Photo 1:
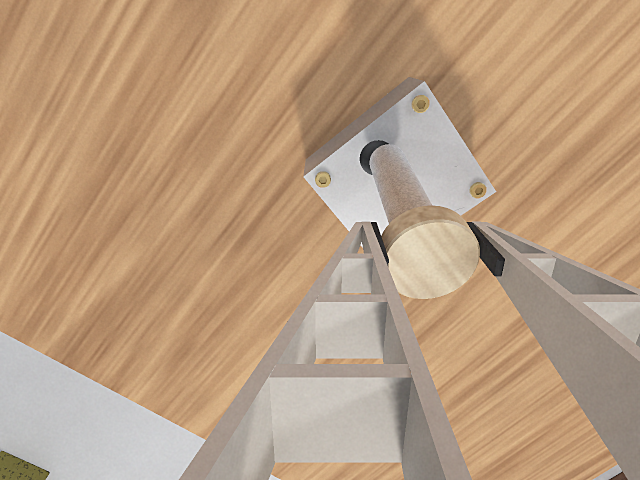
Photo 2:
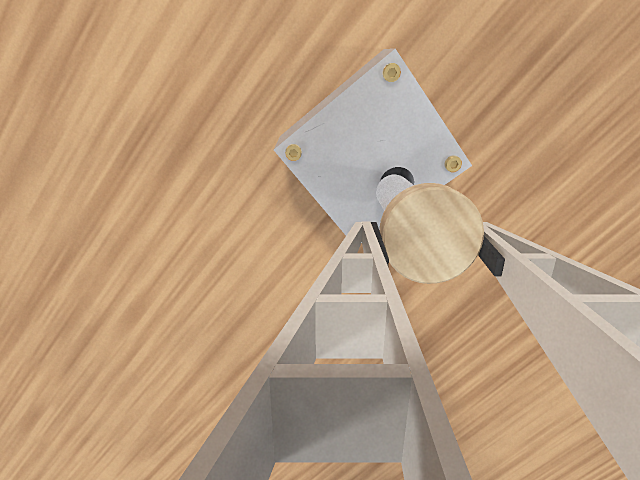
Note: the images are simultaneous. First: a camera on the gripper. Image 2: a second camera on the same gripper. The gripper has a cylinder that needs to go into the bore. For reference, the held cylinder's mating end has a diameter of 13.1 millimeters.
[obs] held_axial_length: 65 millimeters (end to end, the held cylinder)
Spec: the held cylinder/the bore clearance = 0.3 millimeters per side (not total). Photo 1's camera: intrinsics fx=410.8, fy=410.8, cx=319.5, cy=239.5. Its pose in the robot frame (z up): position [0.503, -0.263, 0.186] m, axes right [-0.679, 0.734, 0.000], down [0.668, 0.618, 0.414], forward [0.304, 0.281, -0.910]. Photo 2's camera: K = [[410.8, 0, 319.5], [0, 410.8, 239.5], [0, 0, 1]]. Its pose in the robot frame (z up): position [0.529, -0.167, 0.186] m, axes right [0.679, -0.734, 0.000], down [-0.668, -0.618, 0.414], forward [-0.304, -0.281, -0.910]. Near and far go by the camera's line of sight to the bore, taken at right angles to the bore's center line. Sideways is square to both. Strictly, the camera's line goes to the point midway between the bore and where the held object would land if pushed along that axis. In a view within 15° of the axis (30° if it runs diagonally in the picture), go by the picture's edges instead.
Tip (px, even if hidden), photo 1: (386, 159)
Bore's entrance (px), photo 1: (377, 158)
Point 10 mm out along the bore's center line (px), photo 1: (380, 164)
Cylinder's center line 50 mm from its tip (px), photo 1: (417, 230)
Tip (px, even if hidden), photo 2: (392, 191)
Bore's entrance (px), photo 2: (396, 184)
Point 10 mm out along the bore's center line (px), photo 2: (401, 191)
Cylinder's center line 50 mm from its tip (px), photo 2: (420, 222)
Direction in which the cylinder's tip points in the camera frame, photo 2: [0.03, -0.28, 0.96]
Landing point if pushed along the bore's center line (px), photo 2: (390, 186)
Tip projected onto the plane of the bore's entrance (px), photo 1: (384, 155)
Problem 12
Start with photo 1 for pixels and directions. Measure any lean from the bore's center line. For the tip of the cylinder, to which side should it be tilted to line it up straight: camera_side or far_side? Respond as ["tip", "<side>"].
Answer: ["tip", "far_side"]
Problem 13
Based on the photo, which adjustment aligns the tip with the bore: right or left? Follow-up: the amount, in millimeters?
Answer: Left, 2.6 mm
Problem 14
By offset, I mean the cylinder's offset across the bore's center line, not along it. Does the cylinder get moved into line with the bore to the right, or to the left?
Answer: left
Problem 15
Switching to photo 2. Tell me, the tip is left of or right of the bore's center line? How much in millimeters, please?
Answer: Left, 2.6 mm
